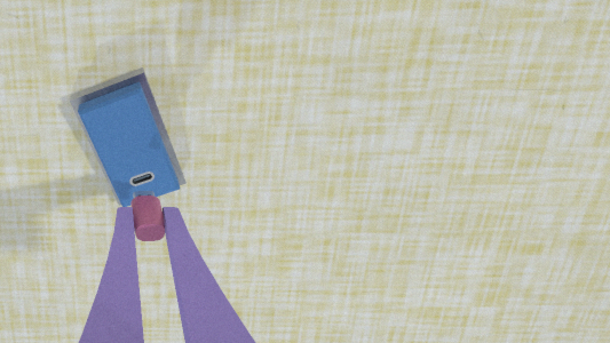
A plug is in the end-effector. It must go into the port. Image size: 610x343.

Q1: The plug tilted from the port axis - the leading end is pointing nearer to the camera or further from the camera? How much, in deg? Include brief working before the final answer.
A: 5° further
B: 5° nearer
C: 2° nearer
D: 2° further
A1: If it were straight, the plug would be seen about 33° from end-on
It's seen about 35° from end-on
Its rear end leans 35 - 33 = 2° further from the camera, so its leading end points nearer to the camera
So: C

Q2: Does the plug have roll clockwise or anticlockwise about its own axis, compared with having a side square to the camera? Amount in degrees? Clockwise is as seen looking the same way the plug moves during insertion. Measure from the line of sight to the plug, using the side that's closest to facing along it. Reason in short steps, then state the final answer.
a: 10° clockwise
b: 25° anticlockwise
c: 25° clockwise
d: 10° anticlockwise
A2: Across its leading end, its midline runs from (133,193) to (154,193)
Square to the camera, that would run from (133,195) to (153,191)
So it's rolled about 10° clockwise
So: a

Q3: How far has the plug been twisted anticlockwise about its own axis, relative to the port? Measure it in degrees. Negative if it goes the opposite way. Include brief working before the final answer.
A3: Across its leading end, its midline runs from (133,193) to (154,193)
Matched to the port, that would run from (133,196) to (153,189)
So it's rolled about 22° clockwise
So: -22
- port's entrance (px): (142,178)
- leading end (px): (143,193)
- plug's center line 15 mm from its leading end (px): (147,216)
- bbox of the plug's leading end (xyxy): [133, 190, 154, 196]
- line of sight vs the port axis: 31°
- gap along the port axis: 11.1 mm
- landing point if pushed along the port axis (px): (142,178)
